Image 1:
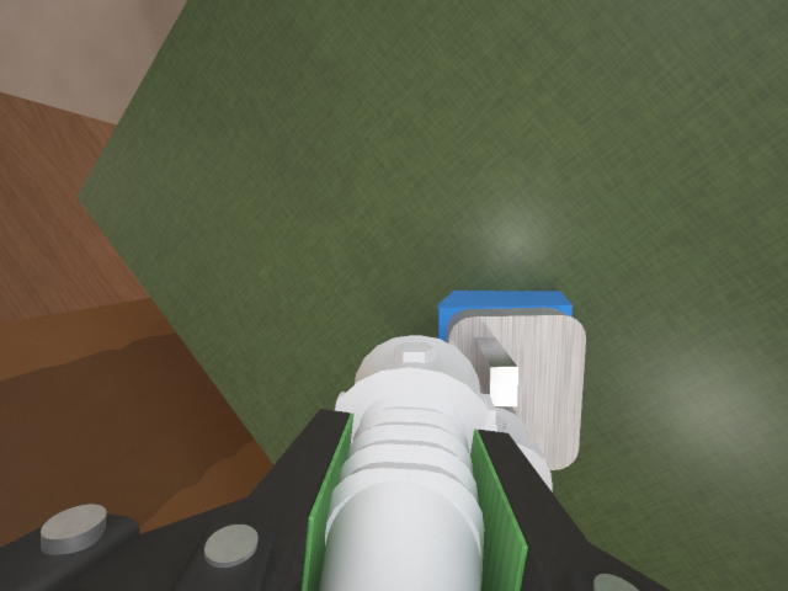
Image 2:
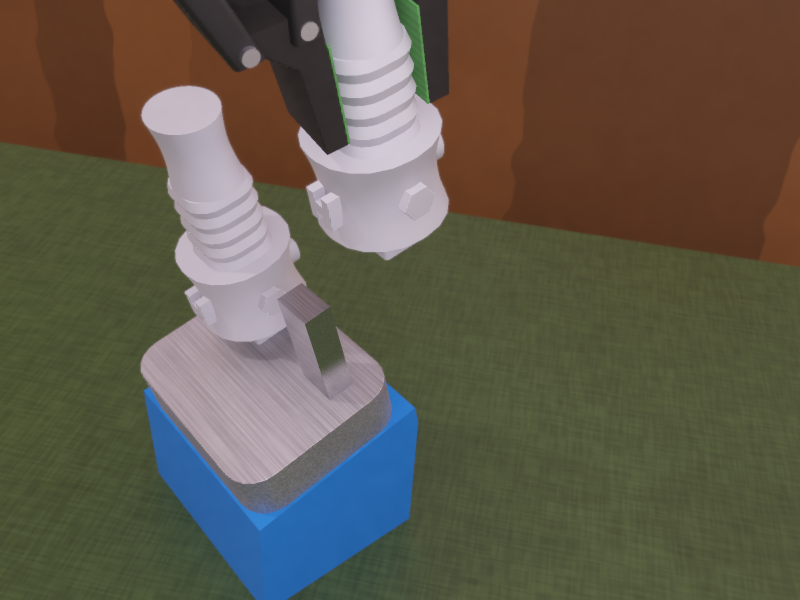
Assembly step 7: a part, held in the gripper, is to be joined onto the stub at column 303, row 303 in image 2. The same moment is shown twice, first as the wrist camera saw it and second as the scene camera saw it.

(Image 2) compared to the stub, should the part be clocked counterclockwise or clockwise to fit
counterclockwise
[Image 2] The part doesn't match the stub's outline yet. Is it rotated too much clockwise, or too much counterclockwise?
It's rotated too much clockwise.
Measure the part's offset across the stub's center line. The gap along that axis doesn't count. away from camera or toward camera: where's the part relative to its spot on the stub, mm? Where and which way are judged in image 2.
away from camera, 10 mm
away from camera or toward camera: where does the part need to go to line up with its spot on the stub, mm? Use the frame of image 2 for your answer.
toward camera, 10 mm
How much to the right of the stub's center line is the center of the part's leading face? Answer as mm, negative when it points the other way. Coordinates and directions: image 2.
32
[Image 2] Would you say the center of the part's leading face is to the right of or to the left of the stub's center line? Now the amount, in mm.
Right, 32 mm
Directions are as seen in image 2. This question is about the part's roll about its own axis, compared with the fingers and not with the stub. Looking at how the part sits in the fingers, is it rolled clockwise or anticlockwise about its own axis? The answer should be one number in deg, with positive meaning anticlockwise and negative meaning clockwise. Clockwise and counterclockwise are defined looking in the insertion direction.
7
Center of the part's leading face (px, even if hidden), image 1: (417, 386)
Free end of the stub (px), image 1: (503, 386)
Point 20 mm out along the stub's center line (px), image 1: (518, 412)
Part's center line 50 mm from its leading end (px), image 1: (408, 481)
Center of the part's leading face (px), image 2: (386, 229)
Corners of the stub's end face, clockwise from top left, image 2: (276, 299), (301, 282), (330, 306), (304, 324)
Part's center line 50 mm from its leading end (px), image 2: (364, 97)
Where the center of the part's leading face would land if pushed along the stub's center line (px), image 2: (391, 259)
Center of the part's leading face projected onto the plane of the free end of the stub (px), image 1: (417, 372)
